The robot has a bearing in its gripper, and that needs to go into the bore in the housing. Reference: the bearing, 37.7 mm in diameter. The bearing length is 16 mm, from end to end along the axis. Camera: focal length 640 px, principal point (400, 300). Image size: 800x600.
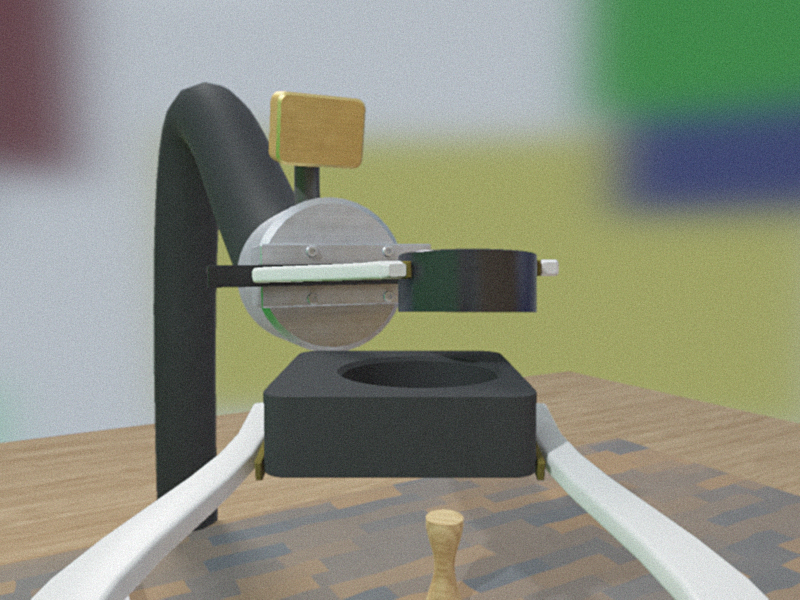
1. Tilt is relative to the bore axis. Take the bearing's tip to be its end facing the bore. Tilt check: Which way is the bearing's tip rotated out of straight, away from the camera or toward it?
The tip is rotated 5.8° toward the camera.
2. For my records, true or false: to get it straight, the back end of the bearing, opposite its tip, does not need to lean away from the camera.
True
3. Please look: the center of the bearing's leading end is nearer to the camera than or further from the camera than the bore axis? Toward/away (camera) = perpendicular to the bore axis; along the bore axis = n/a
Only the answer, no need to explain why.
further
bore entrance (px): (419, 370)
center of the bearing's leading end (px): (466, 312)
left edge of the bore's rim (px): (342, 369)
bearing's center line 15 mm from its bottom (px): (466, 257)
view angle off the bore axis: 79.1°
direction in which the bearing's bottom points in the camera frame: [0.00, 1.00, -0.02]
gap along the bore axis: 12.7 mm
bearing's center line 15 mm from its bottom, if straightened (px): (467, 257)
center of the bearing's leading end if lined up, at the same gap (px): (419, 319)
